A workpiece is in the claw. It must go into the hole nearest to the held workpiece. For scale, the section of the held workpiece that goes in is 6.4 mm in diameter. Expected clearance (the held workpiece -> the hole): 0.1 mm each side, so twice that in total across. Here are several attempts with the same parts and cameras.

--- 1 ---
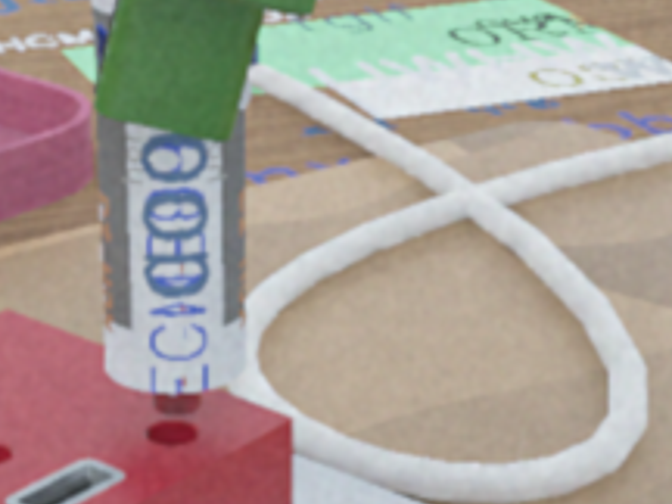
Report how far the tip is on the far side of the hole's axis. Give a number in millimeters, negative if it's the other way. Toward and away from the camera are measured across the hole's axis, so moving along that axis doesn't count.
3.6
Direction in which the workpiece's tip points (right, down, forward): [0.03, 0.92, 0.38]
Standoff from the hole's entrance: 2.0 mm

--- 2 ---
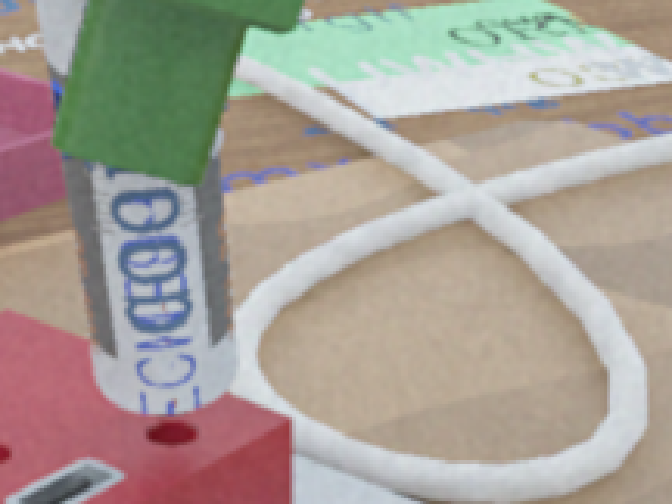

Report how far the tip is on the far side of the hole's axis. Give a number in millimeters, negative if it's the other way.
0.1
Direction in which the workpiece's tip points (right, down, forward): [0.10, 0.77, 0.63]
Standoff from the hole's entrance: 4.4 mm

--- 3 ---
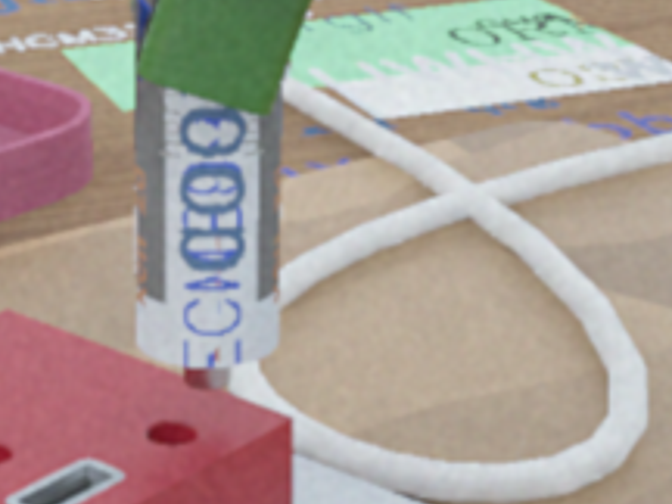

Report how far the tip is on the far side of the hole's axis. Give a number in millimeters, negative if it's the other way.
4.6
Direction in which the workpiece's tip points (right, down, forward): [0.01, 0.92, 0.39]
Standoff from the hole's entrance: 5.0 mm

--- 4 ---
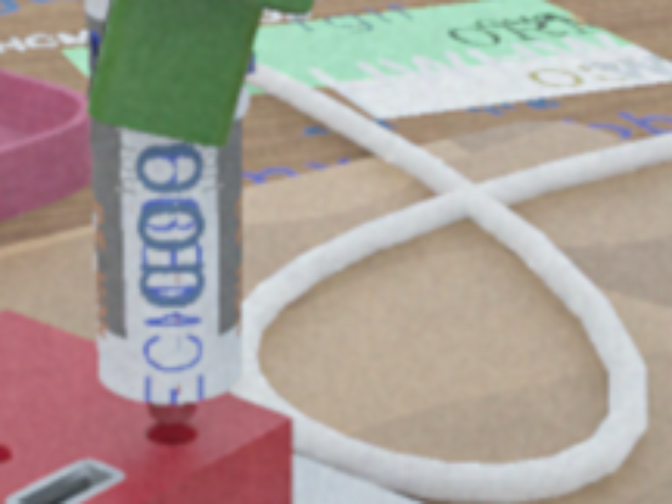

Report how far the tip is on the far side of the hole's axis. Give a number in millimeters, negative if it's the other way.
0.0
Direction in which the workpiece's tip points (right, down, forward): [0.02, 0.91, 0.42]
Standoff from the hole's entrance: 2.9 mm
